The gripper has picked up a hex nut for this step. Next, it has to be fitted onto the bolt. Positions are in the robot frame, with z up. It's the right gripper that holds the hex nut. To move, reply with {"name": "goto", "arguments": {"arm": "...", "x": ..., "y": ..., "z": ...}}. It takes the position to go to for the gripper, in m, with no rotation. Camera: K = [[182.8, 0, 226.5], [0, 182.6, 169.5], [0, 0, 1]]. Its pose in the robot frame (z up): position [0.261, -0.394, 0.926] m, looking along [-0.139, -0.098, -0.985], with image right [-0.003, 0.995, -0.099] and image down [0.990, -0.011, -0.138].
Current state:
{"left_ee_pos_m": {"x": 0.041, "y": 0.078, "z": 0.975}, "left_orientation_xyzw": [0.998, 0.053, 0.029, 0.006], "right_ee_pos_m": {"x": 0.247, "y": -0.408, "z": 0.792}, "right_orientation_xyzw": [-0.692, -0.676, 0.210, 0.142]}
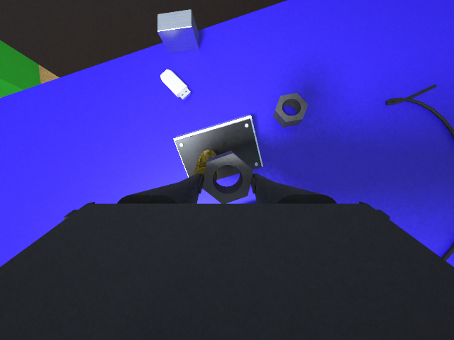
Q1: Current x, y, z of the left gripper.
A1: {"x": 0.041, "y": 0.078, "z": 0.975}
